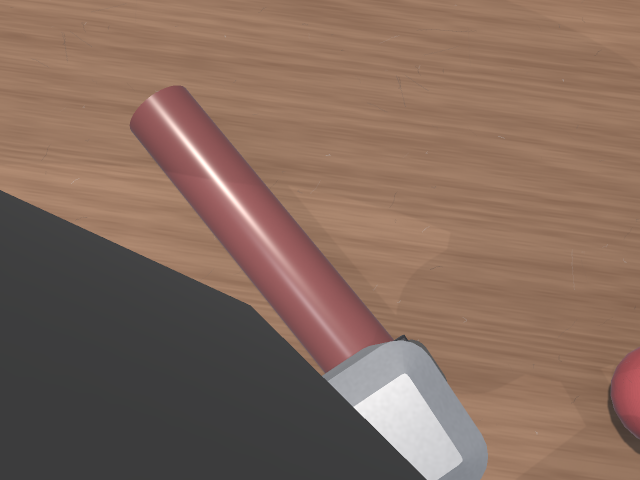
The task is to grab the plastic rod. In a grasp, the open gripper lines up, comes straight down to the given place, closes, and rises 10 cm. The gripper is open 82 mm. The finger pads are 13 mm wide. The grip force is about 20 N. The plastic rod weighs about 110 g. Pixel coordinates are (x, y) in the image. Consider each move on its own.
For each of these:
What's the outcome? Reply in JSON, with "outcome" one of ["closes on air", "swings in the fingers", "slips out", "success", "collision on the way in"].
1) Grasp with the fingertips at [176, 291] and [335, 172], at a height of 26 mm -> {"outcome": "slips out"}
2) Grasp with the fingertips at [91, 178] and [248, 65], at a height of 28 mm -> {"outcome": "slips out"}
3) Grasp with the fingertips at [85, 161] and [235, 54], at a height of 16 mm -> {"outcome": "success"}
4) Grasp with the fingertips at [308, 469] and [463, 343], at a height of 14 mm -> {"outcome": "success"}
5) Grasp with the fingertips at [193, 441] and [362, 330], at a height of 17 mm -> {"outcome": "collision on the way in"}
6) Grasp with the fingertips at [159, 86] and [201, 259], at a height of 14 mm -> {"outcome": "slips out"}
